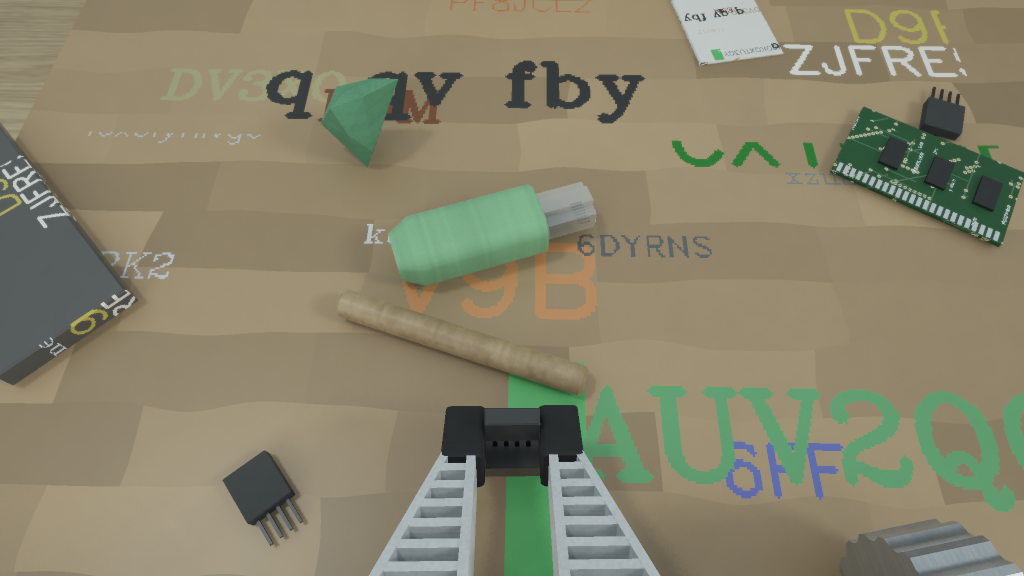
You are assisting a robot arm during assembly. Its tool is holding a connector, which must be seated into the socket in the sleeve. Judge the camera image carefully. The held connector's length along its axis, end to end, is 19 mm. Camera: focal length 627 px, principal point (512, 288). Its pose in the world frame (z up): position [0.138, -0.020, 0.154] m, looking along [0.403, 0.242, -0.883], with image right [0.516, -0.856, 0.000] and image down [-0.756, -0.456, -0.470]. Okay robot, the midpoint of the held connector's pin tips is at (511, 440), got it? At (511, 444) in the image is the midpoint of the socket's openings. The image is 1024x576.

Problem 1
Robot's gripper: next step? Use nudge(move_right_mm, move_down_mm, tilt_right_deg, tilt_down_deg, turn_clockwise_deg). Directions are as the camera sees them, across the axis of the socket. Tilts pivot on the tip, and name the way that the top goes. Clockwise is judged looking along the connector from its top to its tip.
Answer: nudge(0.0, 0.1, 0, 0, 0)
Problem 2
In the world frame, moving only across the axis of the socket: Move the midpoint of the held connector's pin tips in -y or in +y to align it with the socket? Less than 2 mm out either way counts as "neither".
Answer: neither
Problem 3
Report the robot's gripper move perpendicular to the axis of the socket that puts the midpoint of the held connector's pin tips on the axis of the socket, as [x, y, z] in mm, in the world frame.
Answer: [-0.1, 0.0, 0.0]
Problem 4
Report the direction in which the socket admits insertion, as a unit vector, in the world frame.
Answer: [0.00, 0.00, -1.00]
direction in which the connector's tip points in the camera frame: [-0.01, 0.47, 0.88]
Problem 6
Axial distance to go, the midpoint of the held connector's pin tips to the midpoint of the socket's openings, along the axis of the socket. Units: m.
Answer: Unclear when looking along the axis: about 0.0000 to 0.0060 m. A look from the side would help.
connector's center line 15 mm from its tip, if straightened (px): (511, 422)
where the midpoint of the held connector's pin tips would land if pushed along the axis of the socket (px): (511, 443)
